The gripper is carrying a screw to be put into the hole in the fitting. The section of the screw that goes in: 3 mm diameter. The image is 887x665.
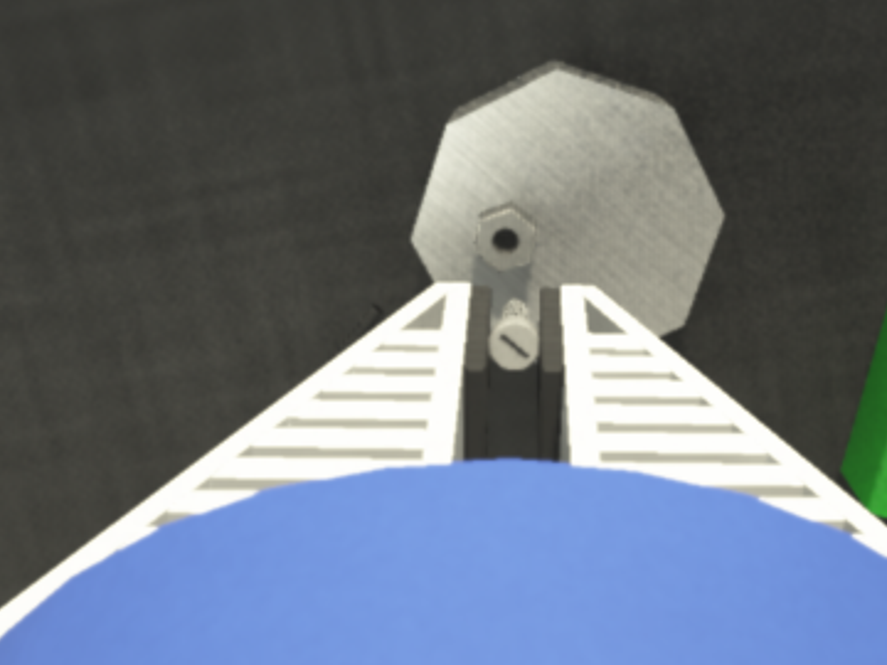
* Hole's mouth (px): [505, 241]
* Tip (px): [515, 310]
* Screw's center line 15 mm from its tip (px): [514, 337]
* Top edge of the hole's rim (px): [505, 227]
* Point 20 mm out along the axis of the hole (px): [503, 275]
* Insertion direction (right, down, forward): [-0.04, -0.22, 0.97]
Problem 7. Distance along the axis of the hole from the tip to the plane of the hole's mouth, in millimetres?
Unclear from nearly end-on: about 17 to 35 mm. A side view would help.
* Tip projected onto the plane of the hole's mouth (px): [516, 256]
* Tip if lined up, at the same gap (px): [502, 293]
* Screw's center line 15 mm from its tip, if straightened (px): [514, 349]
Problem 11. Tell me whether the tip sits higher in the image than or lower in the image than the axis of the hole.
Lower
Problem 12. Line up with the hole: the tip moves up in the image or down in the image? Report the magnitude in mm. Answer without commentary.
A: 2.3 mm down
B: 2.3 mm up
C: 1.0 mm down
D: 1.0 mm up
B
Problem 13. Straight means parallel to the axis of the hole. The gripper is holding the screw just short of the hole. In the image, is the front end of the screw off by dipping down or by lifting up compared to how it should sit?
down
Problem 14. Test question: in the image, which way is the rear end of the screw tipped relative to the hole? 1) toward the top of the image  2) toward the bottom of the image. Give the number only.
1
